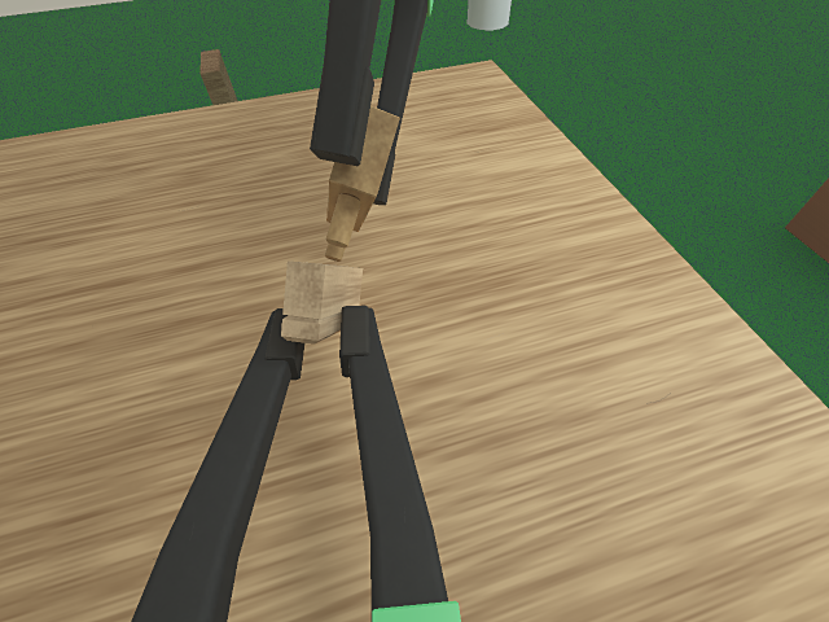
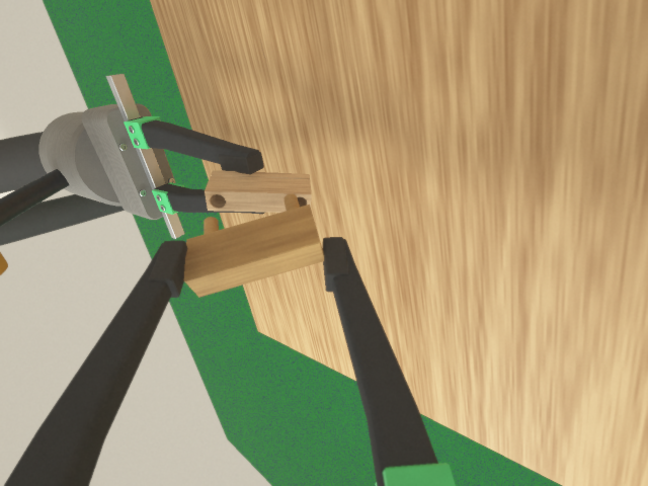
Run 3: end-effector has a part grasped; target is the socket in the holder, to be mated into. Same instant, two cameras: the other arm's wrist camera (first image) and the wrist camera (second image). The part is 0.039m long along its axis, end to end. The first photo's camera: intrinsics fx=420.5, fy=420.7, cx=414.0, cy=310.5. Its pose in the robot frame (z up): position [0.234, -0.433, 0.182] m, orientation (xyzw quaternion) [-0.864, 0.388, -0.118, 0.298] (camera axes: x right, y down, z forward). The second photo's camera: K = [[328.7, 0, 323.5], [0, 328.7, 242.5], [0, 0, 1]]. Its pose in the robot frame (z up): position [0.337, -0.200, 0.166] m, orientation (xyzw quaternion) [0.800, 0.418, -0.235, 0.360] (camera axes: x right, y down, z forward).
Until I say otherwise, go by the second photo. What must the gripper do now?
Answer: Swing the part's back end 10 degrees left and 7 degrees closer to the camera, pivoting on its leading end. Turn it 16 degrees clockwise, as seen from its back end. Shift the part 3.8 mm right and 2.3 mm closer to the camera. Then guide it straight in.
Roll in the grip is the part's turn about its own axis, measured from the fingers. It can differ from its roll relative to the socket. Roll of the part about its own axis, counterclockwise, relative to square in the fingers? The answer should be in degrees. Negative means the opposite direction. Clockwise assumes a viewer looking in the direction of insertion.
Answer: 13
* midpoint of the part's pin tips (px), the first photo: (334, 253)
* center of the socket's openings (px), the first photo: (331, 265)
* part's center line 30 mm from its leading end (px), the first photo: (358, 171)
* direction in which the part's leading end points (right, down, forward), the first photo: [-0.28, 0.96, -0.05]
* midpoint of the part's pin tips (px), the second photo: (250, 209)
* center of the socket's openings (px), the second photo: (259, 202)
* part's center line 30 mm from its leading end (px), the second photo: (255, 254)
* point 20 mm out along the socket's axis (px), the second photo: (256, 225)
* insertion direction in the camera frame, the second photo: [-0.08, -0.63, 0.77]
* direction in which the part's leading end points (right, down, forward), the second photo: [-0.22, -0.74, 0.64]
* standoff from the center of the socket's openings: 4.3 mm
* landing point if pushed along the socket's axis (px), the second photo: (251, 205)
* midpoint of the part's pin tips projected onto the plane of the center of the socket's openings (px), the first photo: (333, 265)
